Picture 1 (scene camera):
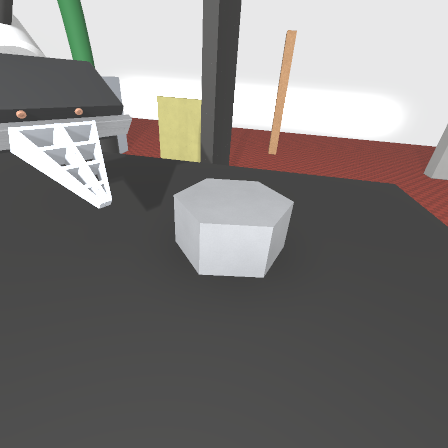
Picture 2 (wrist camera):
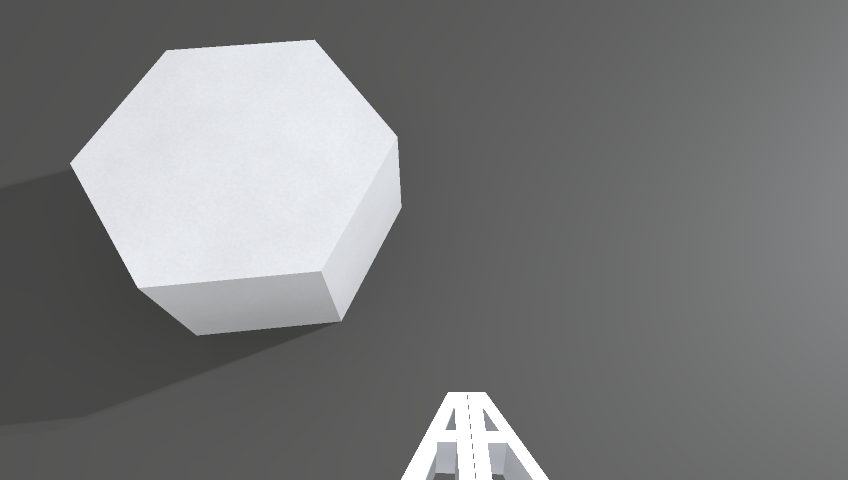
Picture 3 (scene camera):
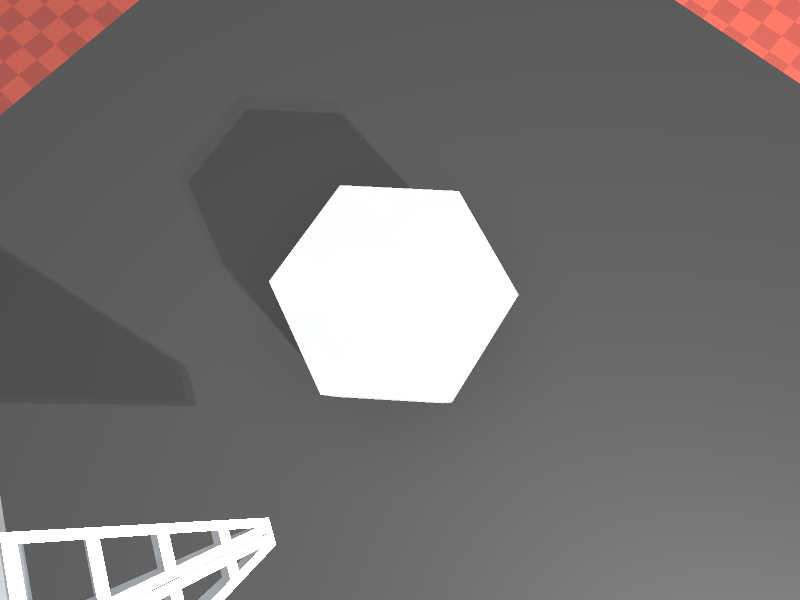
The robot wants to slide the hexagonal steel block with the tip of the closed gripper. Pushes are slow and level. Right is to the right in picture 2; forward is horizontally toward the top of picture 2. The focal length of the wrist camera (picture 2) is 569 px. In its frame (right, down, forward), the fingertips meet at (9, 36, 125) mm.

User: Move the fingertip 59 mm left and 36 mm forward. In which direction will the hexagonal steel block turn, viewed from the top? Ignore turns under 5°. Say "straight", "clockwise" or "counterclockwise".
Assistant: clockwise

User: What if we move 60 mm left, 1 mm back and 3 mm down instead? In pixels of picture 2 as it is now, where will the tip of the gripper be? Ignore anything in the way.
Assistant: (198, 409)

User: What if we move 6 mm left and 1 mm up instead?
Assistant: (438, 400)

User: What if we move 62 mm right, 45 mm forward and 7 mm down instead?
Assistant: (691, 232)

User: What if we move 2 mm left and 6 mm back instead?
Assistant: (455, 429)

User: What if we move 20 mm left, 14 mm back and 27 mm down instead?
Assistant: (380, 476)

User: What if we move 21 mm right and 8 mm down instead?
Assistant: (552, 408)
